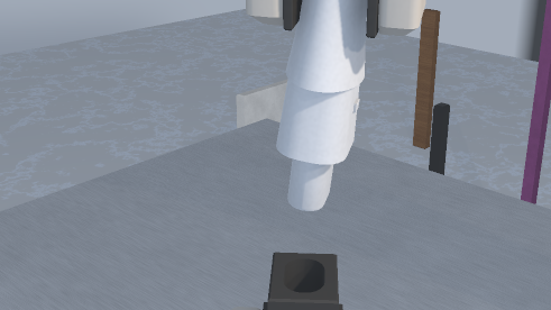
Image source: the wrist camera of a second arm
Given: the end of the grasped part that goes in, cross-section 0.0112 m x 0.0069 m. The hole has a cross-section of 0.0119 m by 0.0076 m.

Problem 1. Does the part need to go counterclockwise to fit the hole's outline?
Yes
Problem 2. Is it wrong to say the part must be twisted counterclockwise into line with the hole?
No
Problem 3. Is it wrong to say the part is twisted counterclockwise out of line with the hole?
Yes
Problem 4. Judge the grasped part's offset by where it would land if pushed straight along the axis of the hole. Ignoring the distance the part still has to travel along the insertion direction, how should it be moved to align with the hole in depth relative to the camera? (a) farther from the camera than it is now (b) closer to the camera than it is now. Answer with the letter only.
b
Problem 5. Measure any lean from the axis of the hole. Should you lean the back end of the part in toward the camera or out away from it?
away
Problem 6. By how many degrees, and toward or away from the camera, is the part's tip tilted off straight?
4 degrees, away from the camera.
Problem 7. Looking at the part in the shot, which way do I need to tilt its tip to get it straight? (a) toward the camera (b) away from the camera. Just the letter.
a
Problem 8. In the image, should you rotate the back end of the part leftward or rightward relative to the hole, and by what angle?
Leftward, 5°
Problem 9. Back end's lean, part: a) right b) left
a
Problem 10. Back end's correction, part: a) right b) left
b
